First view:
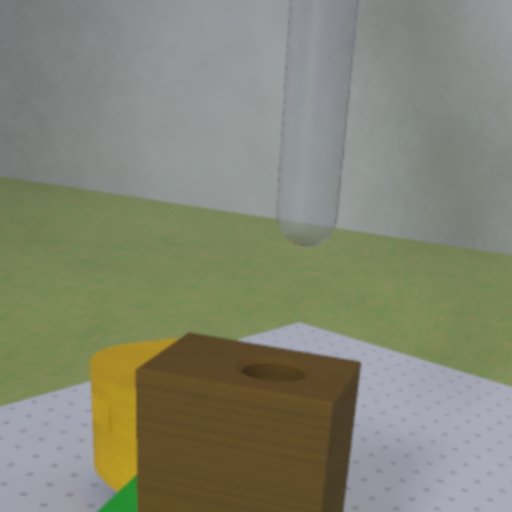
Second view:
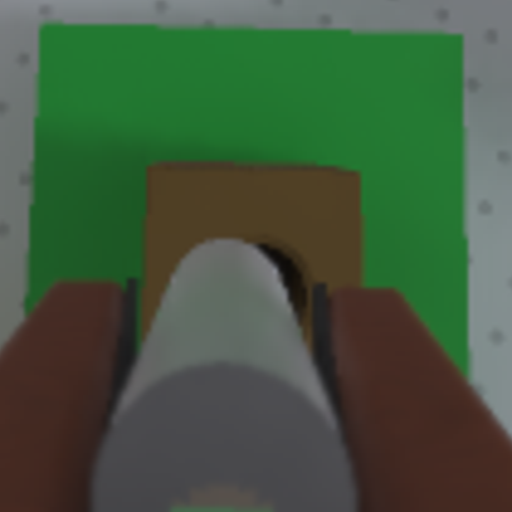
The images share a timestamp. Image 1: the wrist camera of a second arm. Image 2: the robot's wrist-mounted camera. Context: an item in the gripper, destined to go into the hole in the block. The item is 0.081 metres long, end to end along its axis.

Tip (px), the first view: (304, 245)
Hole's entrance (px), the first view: (273, 368)
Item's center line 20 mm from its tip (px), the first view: (312, 140)
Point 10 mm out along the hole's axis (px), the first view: (276, 323)
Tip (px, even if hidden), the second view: (225, 292)
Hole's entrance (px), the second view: (254, 298)
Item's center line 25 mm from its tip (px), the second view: (225, 325)
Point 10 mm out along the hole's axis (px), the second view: (256, 308)
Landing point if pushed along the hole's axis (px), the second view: (226, 268)
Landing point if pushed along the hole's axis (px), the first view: (294, 365)

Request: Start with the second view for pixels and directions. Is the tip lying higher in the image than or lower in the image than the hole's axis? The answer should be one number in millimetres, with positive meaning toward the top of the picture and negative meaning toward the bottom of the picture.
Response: 4

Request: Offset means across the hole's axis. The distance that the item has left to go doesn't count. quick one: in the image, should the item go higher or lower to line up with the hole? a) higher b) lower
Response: b

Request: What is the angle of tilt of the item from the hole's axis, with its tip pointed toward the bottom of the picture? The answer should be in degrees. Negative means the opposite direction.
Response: 0

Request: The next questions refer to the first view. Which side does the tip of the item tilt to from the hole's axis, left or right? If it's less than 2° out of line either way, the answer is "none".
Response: none
